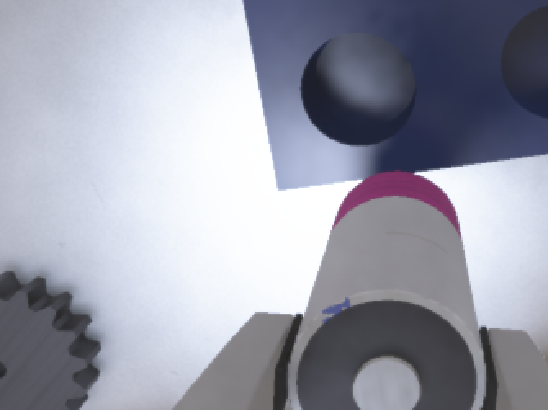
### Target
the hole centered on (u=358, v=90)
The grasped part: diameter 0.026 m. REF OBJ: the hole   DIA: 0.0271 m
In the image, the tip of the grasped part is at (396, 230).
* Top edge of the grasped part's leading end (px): (396, 170)
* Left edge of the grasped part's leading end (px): (333, 231)
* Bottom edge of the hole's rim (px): (359, 146)
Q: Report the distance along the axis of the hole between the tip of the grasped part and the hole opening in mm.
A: Hard to tell when looking along the axis: about 17 to 33 mm. A look from the side would settle it.
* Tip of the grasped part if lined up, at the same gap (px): (348, 108)
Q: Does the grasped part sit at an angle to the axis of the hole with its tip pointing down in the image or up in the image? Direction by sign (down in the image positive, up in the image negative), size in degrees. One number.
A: -1
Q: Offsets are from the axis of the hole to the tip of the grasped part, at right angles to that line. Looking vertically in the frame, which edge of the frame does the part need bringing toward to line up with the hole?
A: The top edge
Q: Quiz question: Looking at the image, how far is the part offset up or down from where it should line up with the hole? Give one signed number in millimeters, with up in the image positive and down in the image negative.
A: -25.8 mm
